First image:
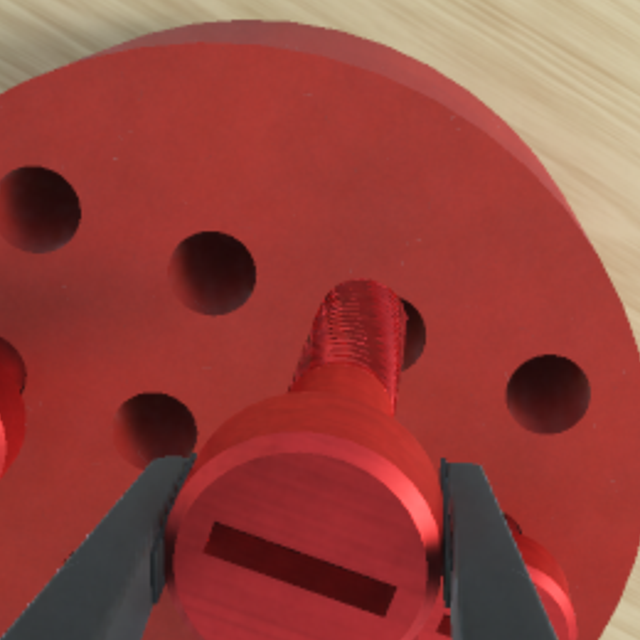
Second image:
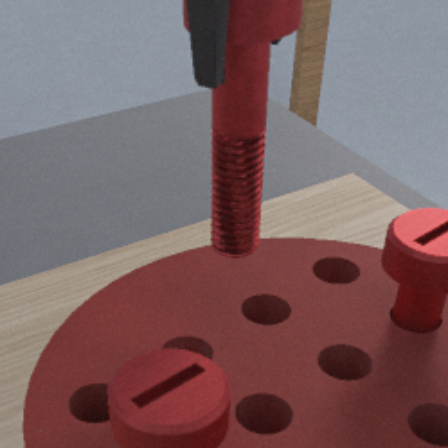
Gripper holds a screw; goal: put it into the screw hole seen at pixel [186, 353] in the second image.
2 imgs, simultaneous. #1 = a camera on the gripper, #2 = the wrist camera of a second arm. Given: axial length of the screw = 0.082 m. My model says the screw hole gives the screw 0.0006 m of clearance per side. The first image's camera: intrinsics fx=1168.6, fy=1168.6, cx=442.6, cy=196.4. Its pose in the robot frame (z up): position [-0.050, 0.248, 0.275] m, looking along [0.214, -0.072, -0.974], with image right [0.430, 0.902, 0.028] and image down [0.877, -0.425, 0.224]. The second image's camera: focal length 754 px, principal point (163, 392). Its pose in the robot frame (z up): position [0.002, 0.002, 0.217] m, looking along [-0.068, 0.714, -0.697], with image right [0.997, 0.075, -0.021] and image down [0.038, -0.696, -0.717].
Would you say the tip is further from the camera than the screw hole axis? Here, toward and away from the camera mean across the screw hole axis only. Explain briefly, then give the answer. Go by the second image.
The second image: tip at (234, 244), screw hole at (186, 353)
The first image: tip at (362, 319), screw hole at (212, 273)
Let g be the gap along the axis, d the offset away from the second image's camera, and s the offset to the right in the second image
s ≈ 14.6 mm
In the second image it looks 35.2 mm out along the axis: 0.75 g + 0.66 d - 0.03 s = 35.2
In the first image it looks -5.4 mm out along the axis: 0.33 g - 0.79 d + 0.51 s = -5.4
Solving: g = 24.3 mm, d = 26.4 mm
Answer: yes
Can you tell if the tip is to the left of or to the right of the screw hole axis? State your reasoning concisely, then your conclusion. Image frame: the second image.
Tip at (234, 244), screw hole at (186, 353)
Gap along the axis ≈ 24.3 mm
Pushed straight in, it lands at (231, 304)
Its miss has a component of 43.6 px to the right
Scale that way ≈ 2.99 px/mm
Offset = 43.6 / 2.99 = 14.6 mm
Answer: right
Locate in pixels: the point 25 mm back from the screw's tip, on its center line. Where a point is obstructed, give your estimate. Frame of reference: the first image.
(349, 372)
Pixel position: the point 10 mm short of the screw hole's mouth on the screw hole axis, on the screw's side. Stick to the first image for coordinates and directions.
(203, 289)
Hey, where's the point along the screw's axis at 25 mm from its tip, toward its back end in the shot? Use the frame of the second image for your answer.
(237, 175)
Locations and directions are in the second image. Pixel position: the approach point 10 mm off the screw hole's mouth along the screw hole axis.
(186, 329)
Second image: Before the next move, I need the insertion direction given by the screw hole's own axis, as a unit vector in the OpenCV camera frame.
[0.02, 0.72, 0.70]
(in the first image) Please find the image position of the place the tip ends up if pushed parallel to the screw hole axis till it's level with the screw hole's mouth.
(367, 279)
